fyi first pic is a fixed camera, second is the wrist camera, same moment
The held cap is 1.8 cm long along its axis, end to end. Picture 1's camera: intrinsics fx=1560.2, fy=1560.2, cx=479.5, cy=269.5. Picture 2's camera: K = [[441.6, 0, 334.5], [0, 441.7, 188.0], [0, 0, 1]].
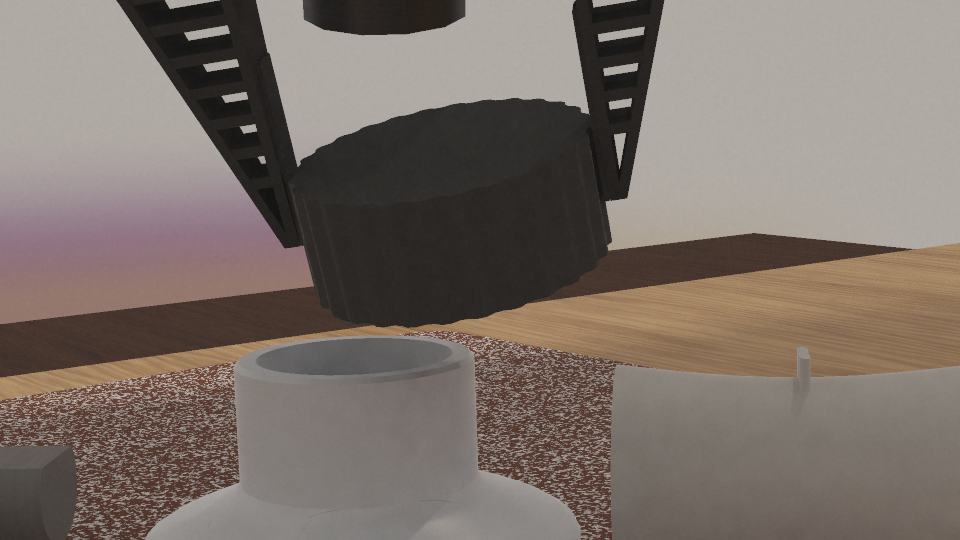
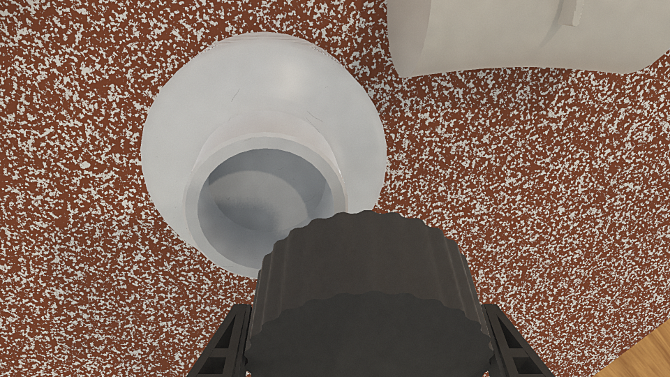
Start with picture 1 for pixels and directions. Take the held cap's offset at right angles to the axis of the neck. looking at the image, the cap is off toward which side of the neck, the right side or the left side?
the right side
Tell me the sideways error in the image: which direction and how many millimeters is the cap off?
Right, 17.3 mm
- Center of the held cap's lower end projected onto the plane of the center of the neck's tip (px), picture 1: (466, 368)
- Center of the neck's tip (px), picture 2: (267, 212)
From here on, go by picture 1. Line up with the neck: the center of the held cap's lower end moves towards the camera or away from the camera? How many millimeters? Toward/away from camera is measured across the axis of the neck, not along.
Away, 14.6 mm
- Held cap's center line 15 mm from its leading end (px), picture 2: (366, 352)
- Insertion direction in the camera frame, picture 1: [0.03, 0.99, 0.13]
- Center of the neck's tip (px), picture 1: (354, 355)
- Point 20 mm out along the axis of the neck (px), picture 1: (349, 230)
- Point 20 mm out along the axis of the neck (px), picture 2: (266, 260)
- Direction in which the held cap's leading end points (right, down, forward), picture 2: [0.00, -0.63, 0.77]
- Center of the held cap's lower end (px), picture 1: (463, 261)
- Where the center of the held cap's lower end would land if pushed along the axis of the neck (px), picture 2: (350, 247)
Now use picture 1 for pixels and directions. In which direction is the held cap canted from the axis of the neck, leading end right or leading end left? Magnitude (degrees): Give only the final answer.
Right, 9.8°
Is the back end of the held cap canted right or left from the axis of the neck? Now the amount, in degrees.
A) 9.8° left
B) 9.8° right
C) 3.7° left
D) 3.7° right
A
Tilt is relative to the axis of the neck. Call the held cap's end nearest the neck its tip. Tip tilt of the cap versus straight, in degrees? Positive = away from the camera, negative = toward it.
+13.6°
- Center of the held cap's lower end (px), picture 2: (362, 287)
